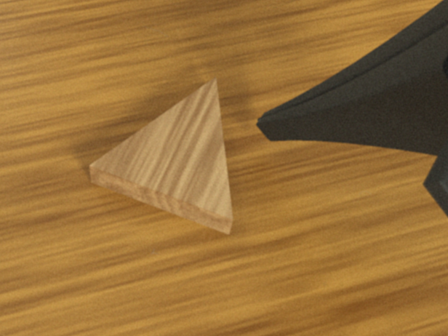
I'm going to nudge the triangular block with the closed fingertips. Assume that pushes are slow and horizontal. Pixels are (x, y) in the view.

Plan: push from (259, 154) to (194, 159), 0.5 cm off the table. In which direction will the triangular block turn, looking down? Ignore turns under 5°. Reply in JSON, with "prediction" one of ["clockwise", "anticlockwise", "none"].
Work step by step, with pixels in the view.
In the view, it goes mostly left.
The center of mass is at (179, 159).
The push's line passes through the center of mass.
Pushing left, through the center of mass, slides it with almost no turn.
Answer: {"prediction": "none"}
